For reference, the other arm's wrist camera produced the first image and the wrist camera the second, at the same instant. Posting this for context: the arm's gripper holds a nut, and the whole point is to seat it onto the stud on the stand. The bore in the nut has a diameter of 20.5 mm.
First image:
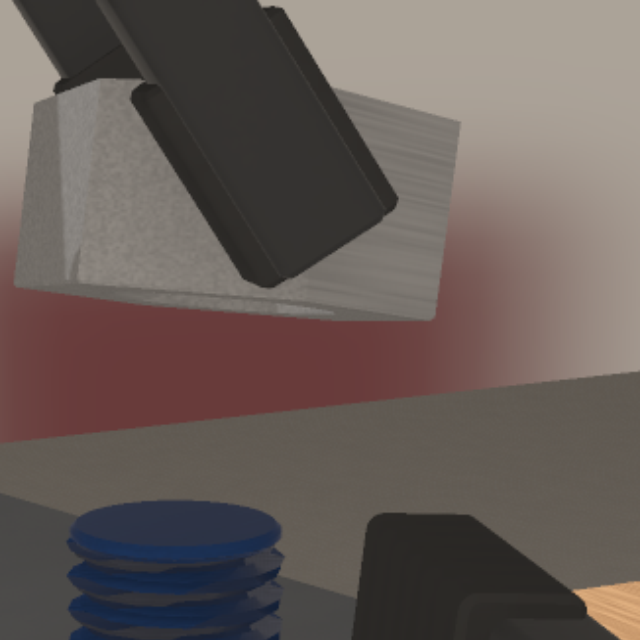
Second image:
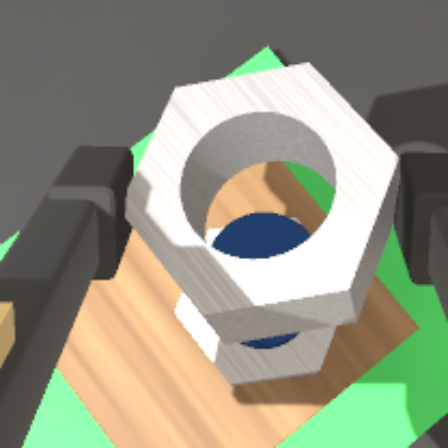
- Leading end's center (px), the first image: [215, 303]
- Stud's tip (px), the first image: [174, 522]
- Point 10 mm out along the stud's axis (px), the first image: [174, 416]
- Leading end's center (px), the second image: [274, 226]
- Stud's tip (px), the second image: [264, 268]
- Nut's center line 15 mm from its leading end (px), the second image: [259, 188]
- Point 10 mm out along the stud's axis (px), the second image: [264, 259]
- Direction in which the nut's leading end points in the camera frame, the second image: [0.13, 0.38, 0.92]
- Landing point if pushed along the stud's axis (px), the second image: [273, 248]
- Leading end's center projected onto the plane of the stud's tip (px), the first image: [214, 524]
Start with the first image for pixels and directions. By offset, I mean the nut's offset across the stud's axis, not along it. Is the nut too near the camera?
Yes
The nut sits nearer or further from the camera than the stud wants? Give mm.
Nearer, 1 mm.
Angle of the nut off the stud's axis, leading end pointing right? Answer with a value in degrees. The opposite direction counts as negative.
-7
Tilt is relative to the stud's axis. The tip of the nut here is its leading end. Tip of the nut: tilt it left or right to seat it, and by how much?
Right by 7°
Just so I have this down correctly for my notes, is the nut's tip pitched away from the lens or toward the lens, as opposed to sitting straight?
Toward
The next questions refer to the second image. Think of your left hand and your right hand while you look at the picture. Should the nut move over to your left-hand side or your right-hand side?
It should move over to the left-hand side.
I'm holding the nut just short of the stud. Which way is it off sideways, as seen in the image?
Right.
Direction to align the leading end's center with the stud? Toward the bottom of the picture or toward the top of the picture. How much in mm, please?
Down, 3 mm
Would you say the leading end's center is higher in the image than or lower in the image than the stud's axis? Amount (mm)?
Higher, 3 mm
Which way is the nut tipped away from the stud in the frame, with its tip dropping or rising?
dropping
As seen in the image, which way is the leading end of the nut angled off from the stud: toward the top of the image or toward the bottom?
bottom
